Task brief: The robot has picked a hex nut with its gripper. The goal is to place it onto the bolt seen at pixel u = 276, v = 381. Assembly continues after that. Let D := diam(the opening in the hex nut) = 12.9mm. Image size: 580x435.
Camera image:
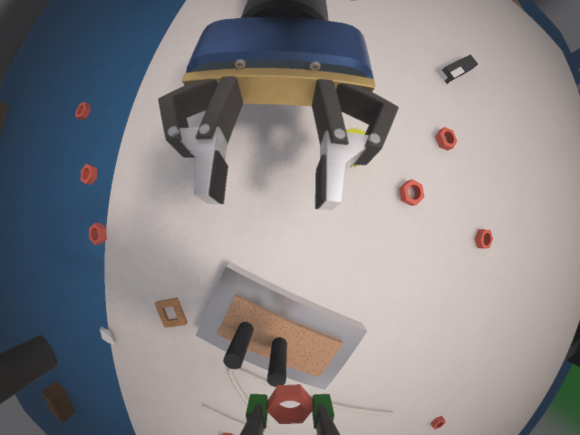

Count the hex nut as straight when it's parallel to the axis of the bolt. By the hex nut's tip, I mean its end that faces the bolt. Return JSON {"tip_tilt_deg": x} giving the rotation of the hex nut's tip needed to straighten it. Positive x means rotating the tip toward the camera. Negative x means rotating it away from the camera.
{"tip_tilt_deg": 8.4}
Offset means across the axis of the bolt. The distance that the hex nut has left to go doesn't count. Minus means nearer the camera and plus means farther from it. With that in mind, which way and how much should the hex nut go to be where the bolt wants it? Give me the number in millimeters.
+7.1 mm
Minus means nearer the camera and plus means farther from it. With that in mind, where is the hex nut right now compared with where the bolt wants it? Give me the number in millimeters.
-7.1 mm
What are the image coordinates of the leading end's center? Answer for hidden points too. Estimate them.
x=290, y=398
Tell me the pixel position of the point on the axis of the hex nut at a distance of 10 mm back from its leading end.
x=290, y=410
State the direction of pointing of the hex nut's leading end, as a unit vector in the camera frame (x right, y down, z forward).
[0.00, 0.15, 0.99]
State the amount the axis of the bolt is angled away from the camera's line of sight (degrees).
41.3°
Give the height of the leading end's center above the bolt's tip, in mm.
22.7 mm
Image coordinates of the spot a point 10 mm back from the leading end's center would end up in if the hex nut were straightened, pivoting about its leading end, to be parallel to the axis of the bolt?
x=290, y=412
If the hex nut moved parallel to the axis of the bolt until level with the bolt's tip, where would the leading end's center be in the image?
x=290, y=373
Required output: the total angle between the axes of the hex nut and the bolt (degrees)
8.4°
